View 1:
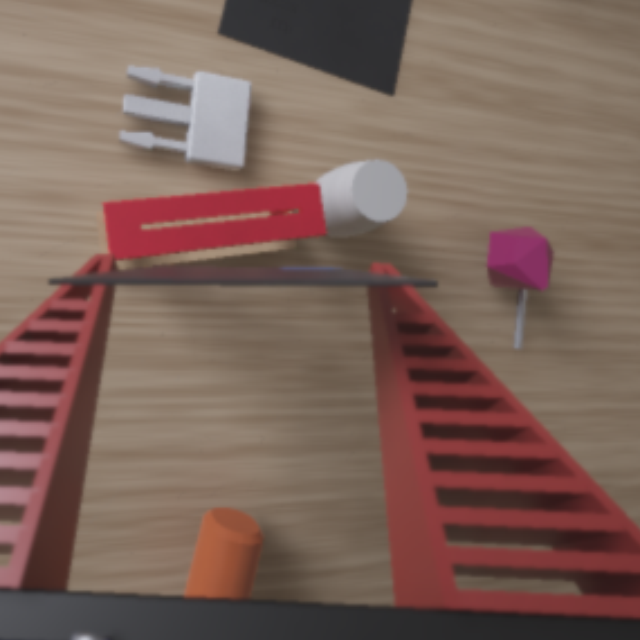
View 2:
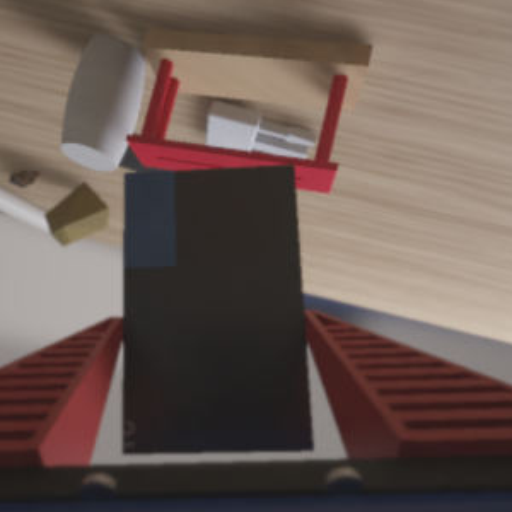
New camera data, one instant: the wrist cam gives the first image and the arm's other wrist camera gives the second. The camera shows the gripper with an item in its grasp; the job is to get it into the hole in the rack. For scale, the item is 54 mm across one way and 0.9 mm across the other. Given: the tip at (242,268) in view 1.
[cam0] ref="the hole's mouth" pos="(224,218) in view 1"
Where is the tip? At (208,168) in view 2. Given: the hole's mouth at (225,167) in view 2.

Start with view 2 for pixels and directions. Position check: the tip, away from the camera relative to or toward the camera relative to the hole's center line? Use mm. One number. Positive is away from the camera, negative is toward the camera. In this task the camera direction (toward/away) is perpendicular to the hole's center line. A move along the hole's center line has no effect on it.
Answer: -16
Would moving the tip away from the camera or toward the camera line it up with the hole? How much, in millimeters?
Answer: away, 16 mm
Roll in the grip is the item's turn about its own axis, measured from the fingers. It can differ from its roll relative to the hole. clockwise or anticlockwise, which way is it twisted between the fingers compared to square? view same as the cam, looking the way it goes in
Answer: anticlockwise
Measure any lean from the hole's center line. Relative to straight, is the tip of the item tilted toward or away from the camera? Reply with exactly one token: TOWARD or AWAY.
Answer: AWAY
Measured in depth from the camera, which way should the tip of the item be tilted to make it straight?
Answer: Toward the camera
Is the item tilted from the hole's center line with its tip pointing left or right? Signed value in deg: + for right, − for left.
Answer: -15
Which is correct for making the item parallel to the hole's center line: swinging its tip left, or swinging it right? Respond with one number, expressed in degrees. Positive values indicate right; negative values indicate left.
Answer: 15
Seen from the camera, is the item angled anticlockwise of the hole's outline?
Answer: No
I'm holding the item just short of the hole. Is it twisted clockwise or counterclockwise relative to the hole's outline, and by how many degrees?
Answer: Clockwise, 8 degrees.
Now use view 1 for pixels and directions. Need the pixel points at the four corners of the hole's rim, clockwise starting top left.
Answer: (143,224), (299,208), (299,212), (144,229)
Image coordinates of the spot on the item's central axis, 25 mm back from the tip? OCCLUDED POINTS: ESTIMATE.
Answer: (242,270)
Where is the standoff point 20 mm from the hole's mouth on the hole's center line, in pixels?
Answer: (241,209)
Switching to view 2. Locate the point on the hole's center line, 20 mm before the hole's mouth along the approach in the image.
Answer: (212,220)
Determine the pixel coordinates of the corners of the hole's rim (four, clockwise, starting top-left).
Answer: (156,156), (299,177), (298,179), (157,158)
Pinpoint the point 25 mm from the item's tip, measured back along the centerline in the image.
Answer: (210,244)
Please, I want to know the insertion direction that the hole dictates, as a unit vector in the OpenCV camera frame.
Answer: [0.24, -0.97, 0.08]
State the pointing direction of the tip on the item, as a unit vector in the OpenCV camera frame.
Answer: [-0.03, -0.99, 0.15]
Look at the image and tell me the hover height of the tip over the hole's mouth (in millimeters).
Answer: 9 mm
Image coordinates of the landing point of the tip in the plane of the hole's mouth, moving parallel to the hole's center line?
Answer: (215,141)
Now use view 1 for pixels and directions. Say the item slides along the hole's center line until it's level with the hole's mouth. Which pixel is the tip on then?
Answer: (234,269)
